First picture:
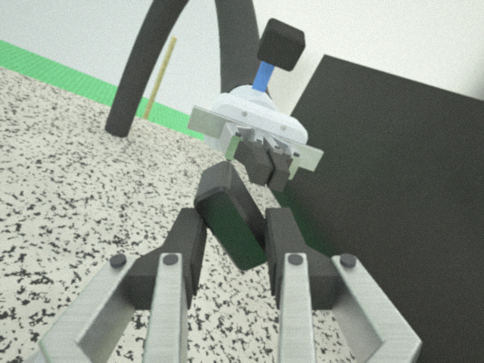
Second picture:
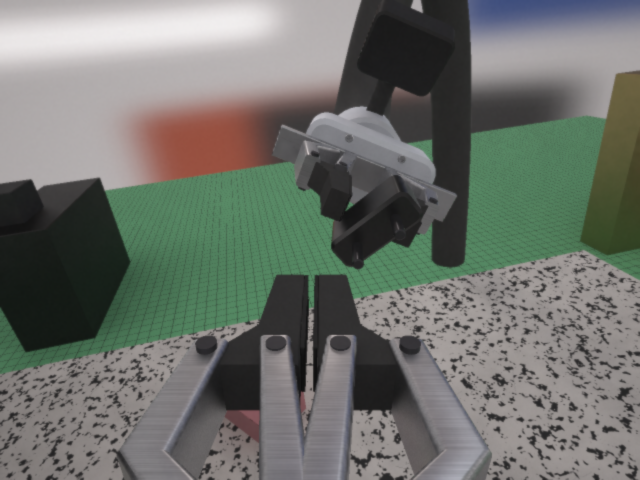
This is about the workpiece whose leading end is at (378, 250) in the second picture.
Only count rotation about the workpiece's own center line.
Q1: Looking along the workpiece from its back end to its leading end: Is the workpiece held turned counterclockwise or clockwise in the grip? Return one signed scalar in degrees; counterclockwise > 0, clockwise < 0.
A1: 28.2
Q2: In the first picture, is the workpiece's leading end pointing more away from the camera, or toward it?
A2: away
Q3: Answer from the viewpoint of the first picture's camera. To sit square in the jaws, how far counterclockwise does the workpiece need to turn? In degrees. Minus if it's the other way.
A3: -28.2
